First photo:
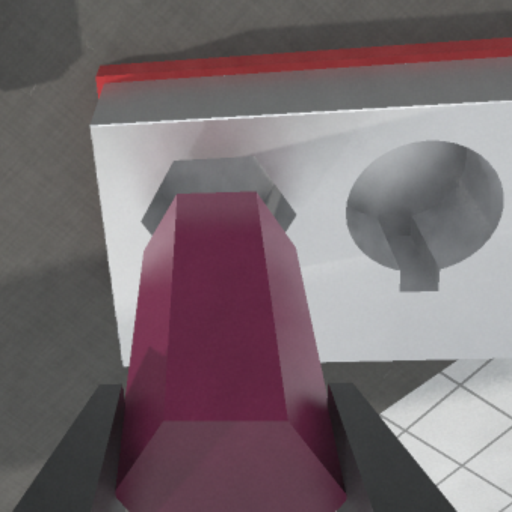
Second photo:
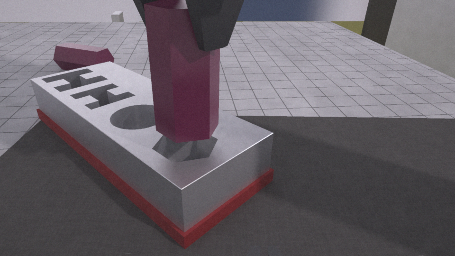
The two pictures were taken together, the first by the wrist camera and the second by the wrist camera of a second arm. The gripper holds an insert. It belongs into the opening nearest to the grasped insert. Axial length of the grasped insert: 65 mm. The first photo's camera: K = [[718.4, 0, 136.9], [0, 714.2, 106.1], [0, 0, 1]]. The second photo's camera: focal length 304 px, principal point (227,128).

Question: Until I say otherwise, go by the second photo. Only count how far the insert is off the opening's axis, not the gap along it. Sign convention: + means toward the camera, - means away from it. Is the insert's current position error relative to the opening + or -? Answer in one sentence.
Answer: The error is -.
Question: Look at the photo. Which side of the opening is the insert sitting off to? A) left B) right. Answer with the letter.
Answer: B
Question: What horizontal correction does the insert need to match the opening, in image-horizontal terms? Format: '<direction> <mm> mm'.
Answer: left 1.8 mm
